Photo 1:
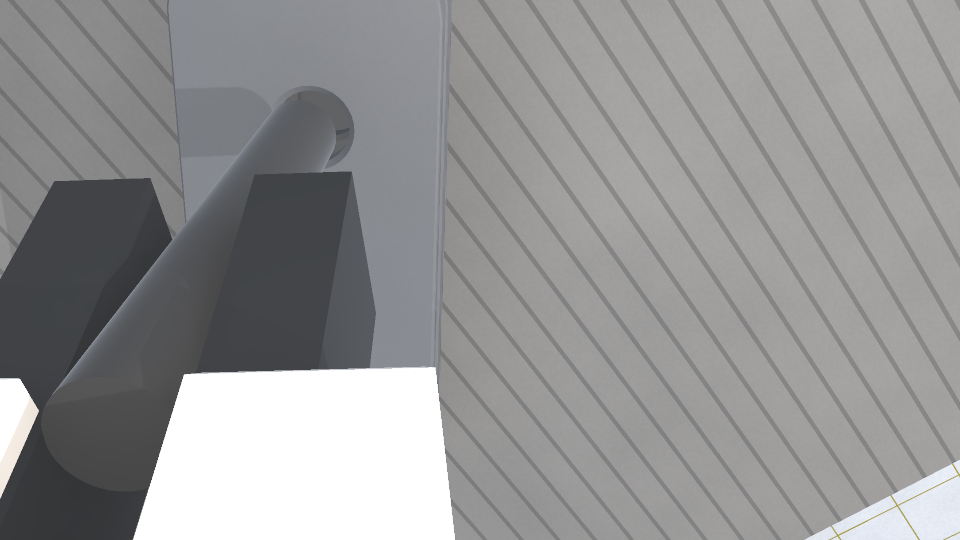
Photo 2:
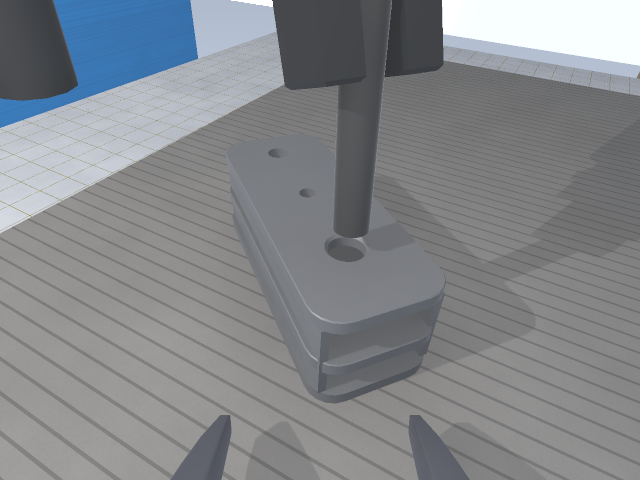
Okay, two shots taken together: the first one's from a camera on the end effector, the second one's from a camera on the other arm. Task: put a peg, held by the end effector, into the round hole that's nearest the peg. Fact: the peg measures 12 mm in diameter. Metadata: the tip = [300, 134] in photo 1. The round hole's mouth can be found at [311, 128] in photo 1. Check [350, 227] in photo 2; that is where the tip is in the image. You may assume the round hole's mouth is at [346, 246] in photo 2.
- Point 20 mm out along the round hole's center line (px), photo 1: [288, 160]
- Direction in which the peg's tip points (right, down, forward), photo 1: [0.01, -0.44, 0.90]
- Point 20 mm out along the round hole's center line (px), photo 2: [351, 197]
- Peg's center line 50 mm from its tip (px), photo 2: [361, 66]
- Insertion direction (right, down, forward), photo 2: [-0.04, 0.78, 0.62]
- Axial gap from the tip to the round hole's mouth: 9.2 mm
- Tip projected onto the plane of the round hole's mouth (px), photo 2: [348, 249]
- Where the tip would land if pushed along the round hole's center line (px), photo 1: [310, 121]

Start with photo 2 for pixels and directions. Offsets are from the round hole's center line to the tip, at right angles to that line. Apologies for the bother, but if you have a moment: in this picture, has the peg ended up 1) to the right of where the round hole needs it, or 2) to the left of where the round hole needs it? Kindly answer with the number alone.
1

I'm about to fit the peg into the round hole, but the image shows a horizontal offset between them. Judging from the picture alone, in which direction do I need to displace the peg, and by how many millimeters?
Left, 0.7 mm.

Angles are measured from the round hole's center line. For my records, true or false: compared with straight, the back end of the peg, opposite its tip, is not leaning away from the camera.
False

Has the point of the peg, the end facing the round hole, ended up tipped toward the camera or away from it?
Toward the camera

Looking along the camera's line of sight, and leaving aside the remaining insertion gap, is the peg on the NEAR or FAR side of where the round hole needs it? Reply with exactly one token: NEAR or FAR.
NEAR

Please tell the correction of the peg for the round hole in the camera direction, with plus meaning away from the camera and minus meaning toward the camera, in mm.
+1.1 mm

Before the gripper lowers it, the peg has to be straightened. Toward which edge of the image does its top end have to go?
Right

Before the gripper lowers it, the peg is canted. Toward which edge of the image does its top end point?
Left

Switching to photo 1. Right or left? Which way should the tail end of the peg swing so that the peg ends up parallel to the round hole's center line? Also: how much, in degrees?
0.0 degrees

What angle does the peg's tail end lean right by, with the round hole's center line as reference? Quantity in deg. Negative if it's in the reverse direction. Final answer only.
0.0
